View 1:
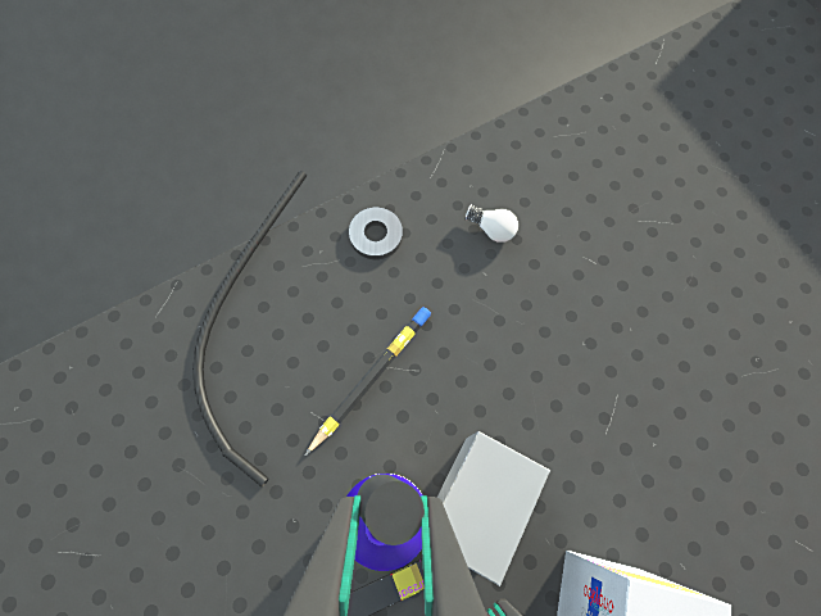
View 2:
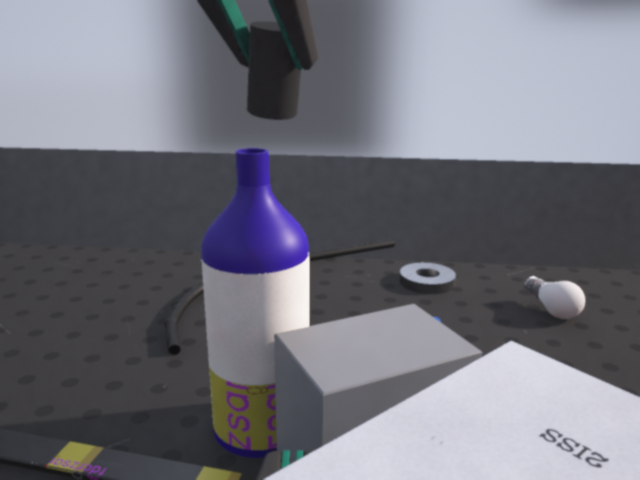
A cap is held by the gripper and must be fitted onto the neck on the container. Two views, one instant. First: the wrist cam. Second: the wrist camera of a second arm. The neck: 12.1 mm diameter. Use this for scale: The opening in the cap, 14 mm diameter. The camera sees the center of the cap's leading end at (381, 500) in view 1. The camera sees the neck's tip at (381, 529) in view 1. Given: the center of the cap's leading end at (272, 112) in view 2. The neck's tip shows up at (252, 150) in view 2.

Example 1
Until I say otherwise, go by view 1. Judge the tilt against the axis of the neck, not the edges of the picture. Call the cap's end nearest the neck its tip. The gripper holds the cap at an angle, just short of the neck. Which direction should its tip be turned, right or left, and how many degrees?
Right, 10 degrees
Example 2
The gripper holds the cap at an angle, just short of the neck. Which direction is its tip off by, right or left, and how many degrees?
Left, 10 degrees
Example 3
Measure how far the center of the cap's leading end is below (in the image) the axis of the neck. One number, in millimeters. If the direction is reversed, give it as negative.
-11
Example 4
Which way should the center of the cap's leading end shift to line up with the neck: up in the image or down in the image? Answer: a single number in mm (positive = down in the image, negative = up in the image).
11
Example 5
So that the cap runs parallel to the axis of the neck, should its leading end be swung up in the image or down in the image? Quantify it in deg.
4° down
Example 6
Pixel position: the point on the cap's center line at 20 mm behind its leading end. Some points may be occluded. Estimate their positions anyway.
(390, 508)
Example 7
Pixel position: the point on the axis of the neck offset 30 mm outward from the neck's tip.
(377, 538)
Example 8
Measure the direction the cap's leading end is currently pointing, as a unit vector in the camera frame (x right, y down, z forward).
[-0.20, 0.23, 0.95]
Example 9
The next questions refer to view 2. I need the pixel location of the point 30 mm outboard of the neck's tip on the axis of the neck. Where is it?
(249, 64)
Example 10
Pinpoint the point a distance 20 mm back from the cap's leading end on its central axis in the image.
(275, 56)
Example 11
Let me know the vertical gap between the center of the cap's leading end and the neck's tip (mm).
13
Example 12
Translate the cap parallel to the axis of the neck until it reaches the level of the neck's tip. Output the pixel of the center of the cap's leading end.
(272, 146)
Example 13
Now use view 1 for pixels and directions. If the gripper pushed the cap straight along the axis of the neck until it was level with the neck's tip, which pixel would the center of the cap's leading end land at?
(383, 499)
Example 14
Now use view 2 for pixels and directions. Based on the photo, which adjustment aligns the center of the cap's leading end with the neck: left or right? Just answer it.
left
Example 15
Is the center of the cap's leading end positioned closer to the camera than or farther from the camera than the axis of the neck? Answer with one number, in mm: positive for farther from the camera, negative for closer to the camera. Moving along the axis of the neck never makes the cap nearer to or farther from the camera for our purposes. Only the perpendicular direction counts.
8
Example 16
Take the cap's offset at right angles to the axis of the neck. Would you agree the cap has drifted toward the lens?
No
